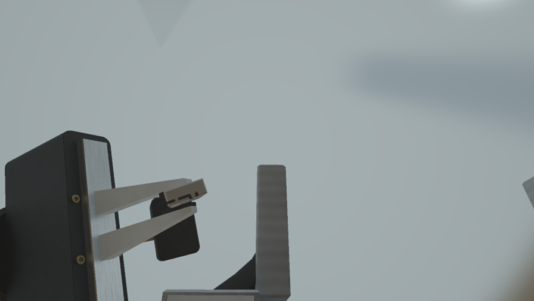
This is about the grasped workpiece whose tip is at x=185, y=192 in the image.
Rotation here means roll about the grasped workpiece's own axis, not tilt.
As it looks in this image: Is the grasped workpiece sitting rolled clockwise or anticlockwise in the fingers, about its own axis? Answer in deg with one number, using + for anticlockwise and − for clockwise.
8.2
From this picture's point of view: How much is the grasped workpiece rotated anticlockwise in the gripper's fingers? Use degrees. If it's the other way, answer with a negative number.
8.2
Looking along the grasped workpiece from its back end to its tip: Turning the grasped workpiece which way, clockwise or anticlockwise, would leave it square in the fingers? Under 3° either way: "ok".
anticlockwise
